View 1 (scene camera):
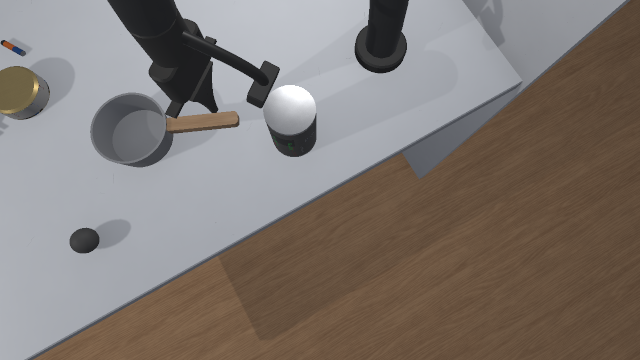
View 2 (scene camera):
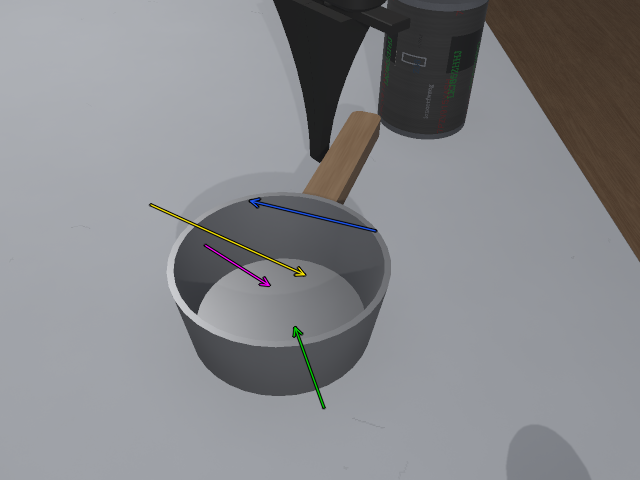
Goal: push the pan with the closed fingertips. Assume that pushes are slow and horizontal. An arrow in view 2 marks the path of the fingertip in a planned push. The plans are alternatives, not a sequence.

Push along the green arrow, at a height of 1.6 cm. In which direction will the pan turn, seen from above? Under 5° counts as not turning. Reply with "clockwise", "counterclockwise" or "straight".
straight

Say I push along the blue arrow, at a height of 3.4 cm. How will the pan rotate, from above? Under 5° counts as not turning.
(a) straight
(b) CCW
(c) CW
b
